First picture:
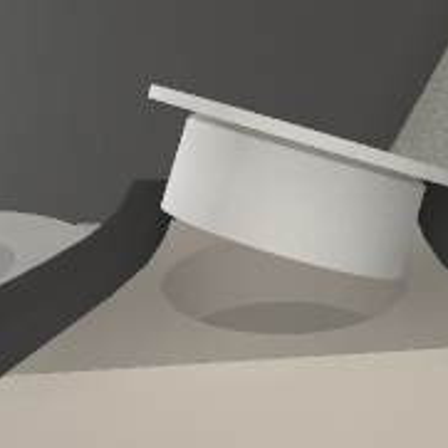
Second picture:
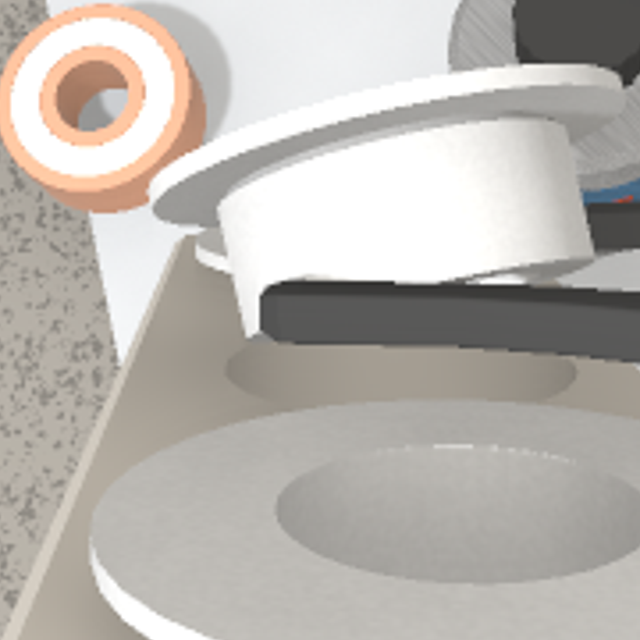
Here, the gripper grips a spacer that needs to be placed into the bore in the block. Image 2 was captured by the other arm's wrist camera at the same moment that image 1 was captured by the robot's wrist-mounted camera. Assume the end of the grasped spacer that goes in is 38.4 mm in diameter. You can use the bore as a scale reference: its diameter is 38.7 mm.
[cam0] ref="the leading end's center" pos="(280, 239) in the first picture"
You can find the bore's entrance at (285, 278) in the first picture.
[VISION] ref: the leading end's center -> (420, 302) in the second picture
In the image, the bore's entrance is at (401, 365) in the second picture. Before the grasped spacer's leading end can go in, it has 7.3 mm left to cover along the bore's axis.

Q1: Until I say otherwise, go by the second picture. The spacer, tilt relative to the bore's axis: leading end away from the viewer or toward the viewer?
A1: Toward
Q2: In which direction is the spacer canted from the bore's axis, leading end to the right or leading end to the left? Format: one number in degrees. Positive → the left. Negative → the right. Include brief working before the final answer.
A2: Leading end at (420, 302)
10 mm back along its center line: (400, 212)
If it were straight, that would be at (422, 209)
The difference has a component of 22.0 px to the left
At about 9.33 px/mm, that's 22.0 / 9.33 = 2.4 mm
Its back end leans asin(2.4 / 10) = 14° that way, so its leading end points to the right
Final answer: -14
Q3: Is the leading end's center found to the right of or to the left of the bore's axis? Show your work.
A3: Leading end at (420, 302), bore at (401, 365)
Gap along the axis ≈ 7.3 mm
Pushed straight in, it lands at (419, 367)
Its miss has a component of 18.6 px to the right
Scale that way ≈ 9.07 px/mm
Offset = 18.6 / 9.07 = 2.1 mm
Final answer: Right
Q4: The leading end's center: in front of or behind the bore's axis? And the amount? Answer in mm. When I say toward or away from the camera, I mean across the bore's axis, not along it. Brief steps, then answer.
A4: The second picture: leading end at (420, 302), bore at (401, 365)
The first picture: leading end at (280, 239), bore at (285, 278)
Let g be the gap along the axis, d the offset away from the second picture's camera, and s the offset to the right in the second picture
s ≈ 2.1 mm
In the second picture it looks 6.9 mm out along the axis: 0.96 g + 0.26 d = 6.9
In the first picture it looks -0.6 mm across the axis (right is positive): 1.0 d + 0.01 s = -0.6
Solving: g = 7.4 mm, d = -0.6 mm
Final answer: 0.6 mm in front
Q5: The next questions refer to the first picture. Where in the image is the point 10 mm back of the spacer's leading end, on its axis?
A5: (299, 177)
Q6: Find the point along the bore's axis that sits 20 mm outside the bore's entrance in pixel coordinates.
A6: (284, 157)
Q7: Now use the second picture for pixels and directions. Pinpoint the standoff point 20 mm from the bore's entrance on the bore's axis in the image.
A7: (403, 183)
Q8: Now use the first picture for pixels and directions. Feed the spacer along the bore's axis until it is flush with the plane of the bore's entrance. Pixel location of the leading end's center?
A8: (281, 284)
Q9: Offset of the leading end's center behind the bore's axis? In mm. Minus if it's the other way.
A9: -2.1
